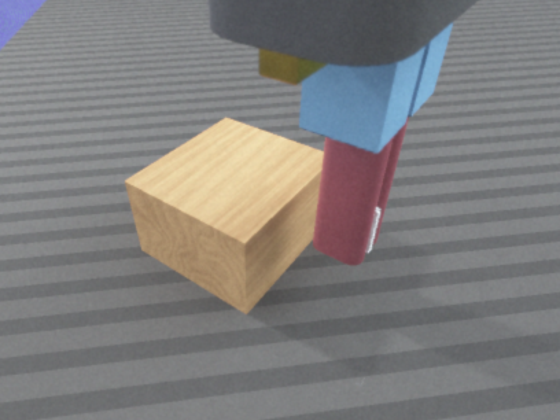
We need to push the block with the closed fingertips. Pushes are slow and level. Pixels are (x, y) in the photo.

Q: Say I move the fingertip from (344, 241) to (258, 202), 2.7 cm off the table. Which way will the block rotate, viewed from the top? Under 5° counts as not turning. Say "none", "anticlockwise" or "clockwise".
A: none

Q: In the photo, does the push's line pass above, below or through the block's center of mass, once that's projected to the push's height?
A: Through it

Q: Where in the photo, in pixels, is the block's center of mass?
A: (235, 204)
